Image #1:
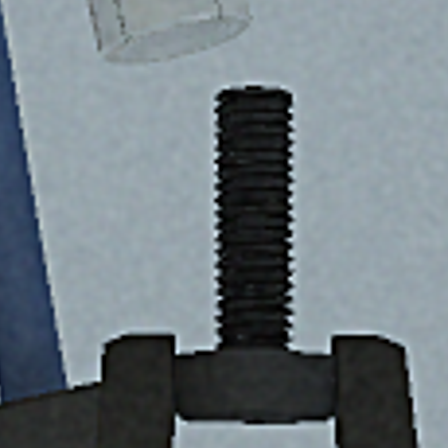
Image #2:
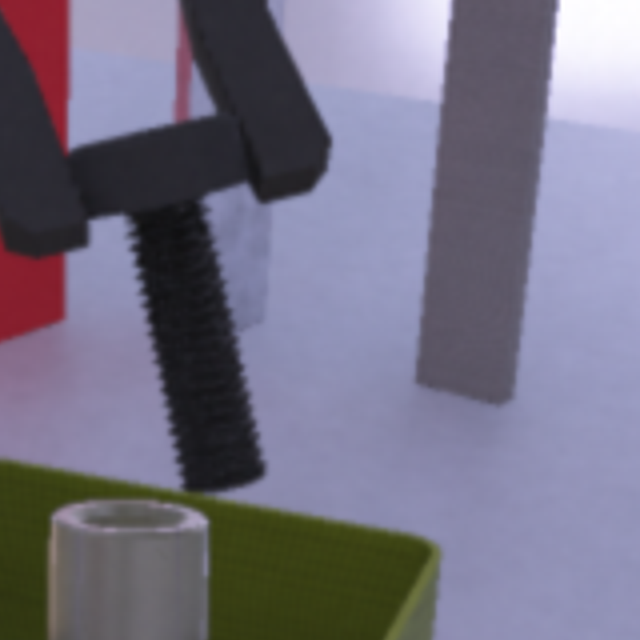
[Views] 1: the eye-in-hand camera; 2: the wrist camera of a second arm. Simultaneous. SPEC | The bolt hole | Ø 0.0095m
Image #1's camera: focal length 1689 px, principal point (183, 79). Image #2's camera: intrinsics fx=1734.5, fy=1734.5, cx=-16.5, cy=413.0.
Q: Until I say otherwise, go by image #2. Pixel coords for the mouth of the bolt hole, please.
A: (129, 516)

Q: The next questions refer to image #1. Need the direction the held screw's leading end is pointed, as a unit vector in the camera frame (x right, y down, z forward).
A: [0.01, -0.97, 0.23]

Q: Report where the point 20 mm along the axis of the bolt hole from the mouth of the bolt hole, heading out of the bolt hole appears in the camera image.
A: (226, 248)

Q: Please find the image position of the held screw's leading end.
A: (254, 94)

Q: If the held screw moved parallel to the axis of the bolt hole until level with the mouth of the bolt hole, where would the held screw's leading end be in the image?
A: (242, 47)

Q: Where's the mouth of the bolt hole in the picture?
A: (176, 42)

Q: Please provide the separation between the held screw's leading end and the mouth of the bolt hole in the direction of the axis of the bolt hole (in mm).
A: 4.9

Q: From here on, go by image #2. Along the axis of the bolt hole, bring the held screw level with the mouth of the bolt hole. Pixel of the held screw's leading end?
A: (223, 536)

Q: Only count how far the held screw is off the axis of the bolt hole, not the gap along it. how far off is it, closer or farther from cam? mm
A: closer, 7.2 mm

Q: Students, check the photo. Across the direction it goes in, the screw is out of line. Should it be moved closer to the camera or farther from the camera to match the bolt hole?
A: Farther

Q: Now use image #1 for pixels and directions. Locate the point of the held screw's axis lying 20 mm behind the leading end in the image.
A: (254, 296)

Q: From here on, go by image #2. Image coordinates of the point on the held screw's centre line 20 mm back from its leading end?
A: (177, 263)

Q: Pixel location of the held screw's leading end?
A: (224, 482)

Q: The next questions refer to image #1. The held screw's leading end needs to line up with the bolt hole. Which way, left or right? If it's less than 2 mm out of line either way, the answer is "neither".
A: Left
